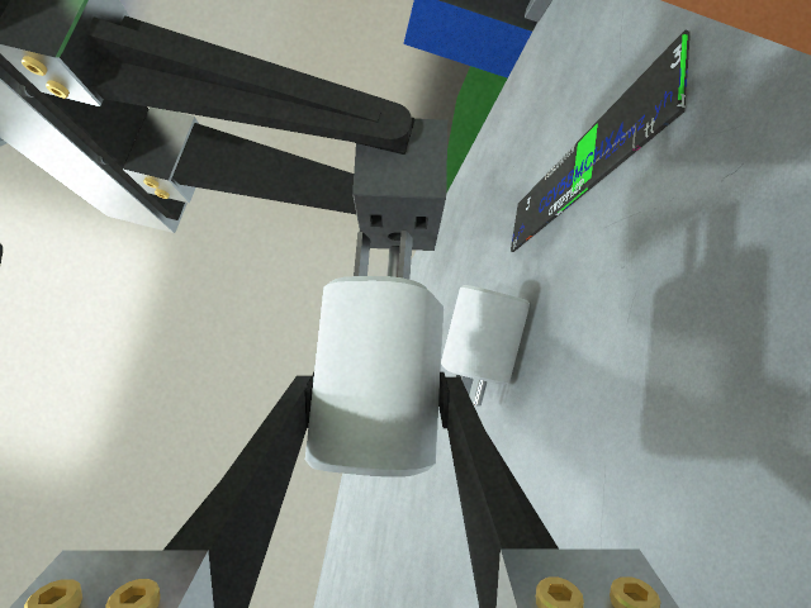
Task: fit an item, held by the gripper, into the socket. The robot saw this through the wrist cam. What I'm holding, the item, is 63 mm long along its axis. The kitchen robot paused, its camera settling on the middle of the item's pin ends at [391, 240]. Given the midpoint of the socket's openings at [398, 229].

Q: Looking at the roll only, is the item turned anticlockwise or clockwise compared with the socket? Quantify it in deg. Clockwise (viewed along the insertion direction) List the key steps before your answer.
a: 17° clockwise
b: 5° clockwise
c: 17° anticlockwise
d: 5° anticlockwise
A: Across its leading end, its midline runs from [368, 241] to [414, 239]
Matched to the socket, that would run from [366, 238] to [415, 242]
So it's rolled about 17° anticlockwise
=> c

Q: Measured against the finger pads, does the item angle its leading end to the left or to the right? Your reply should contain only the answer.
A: Right

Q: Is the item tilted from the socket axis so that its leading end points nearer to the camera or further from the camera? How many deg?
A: Nearer, 1°

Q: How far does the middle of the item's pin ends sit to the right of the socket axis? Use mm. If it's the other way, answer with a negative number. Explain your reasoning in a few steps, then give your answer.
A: Leading end at [391, 240], socket at [398, 229]
Gap along the axis ≈ 3.6 mm
Pushed straight in, it lands at [391, 228]
Its miss has a component of 7.2 px to the left
Scale that way ≈ 3.42 px/mm
Offset = 7.2 / 3.42 = 2.1 mm
=> -2.1

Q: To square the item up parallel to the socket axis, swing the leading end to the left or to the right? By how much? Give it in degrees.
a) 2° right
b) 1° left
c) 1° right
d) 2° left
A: d

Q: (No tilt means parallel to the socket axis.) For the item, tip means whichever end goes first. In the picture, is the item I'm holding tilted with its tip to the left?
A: No

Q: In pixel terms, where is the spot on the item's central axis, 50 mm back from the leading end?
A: [377, 415]

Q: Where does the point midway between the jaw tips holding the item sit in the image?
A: [379, 388]

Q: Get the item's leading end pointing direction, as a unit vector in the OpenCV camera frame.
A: [0.07, -0.97, 0.22]

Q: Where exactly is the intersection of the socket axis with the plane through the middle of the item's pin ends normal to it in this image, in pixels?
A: [398, 240]
